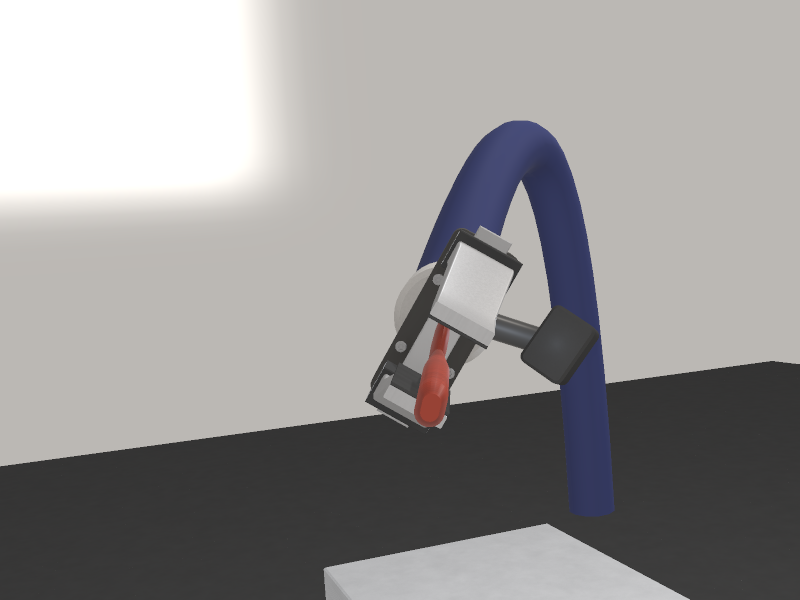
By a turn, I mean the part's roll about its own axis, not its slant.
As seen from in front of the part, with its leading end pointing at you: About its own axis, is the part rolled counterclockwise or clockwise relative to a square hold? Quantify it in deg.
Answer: 16° counterclockwise

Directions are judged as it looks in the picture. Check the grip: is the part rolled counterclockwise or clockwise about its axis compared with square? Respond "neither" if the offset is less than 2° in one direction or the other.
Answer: Counterclockwise

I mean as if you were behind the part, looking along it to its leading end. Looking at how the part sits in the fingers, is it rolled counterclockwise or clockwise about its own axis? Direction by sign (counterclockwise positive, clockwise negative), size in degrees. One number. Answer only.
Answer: -16

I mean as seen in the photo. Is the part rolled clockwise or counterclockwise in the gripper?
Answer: Counterclockwise
